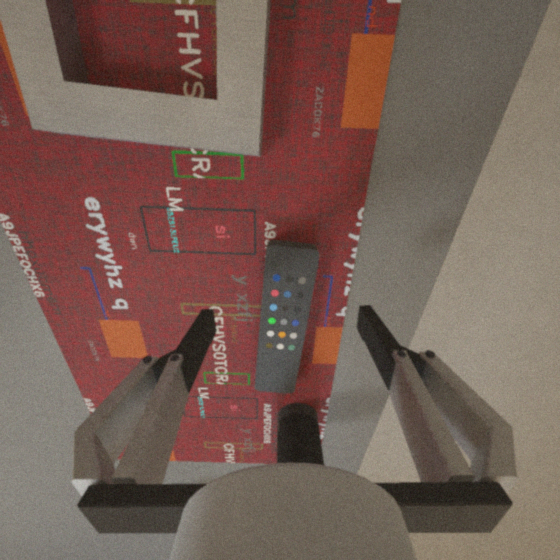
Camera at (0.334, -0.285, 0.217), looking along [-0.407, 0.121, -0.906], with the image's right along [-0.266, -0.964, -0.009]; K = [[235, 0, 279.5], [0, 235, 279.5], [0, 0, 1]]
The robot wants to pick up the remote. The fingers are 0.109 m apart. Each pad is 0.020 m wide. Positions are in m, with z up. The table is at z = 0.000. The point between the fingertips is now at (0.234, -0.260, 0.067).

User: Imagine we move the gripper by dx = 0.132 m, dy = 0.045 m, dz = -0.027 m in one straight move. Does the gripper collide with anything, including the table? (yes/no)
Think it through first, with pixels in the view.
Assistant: Path of the gripper's tip: (285, 318) to (169, 149)
Height above the table: 0.067 m to 0.040 m
Nothing is in the way.
Answer: no

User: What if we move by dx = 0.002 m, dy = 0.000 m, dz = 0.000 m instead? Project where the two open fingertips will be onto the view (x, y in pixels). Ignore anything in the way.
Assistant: (214, 317) and (357, 314)

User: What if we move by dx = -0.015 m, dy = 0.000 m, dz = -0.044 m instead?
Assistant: (232, 305) and (346, 303)

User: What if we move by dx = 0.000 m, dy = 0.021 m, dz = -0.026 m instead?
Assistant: (201, 308) and (325, 305)

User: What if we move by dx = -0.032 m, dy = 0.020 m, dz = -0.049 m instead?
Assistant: (221, 321) and (328, 318)
